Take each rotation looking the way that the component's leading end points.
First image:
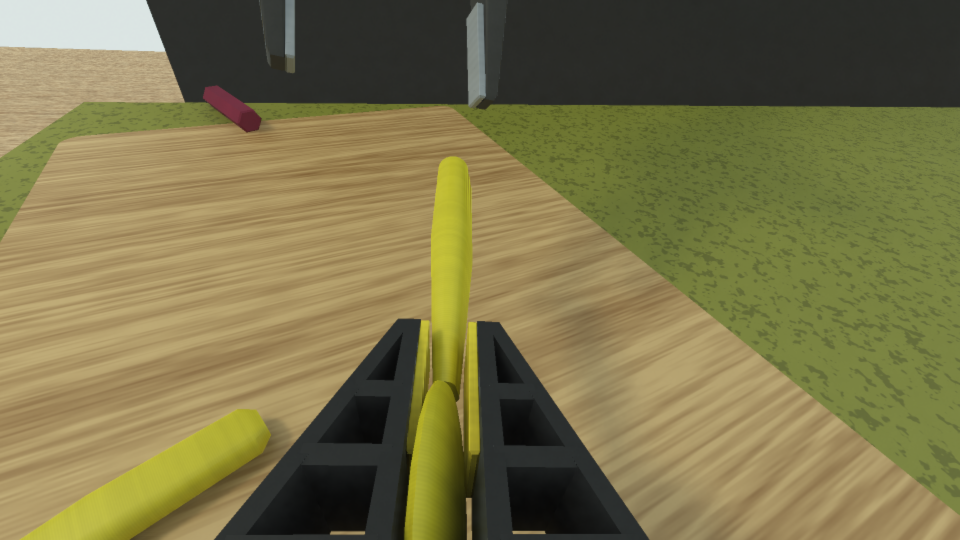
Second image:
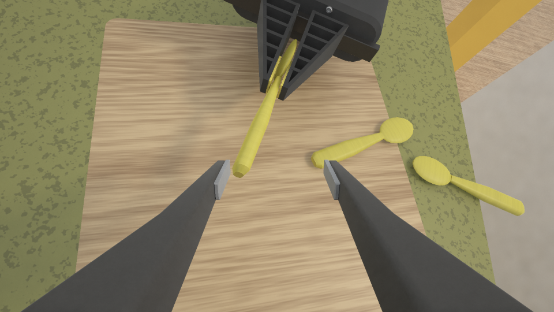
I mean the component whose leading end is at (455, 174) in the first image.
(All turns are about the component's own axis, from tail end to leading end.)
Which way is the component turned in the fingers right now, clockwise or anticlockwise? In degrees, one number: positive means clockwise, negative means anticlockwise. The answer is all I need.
-13
